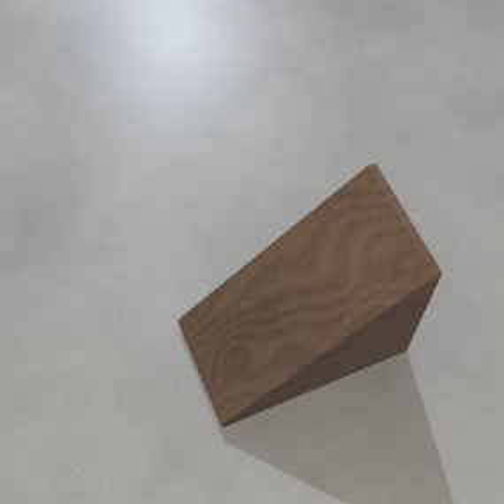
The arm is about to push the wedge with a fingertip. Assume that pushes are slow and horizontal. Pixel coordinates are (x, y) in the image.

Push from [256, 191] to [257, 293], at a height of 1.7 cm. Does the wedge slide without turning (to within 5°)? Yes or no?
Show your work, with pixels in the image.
In the image, it goes mostly down.
The center of mass is at [322, 302].
The push's line passes left of the center of mass.
Pushing down, left of the center of mass, turns it counterclockwise.
Answer: No
